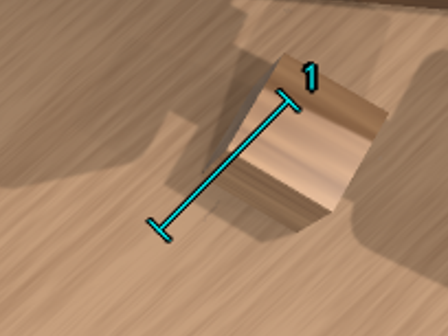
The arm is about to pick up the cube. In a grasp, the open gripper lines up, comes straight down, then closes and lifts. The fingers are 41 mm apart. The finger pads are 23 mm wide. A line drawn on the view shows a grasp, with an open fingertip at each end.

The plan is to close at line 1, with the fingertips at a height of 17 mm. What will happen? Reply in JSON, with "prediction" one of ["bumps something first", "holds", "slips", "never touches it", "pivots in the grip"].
{"prediction": "bumps something first"}
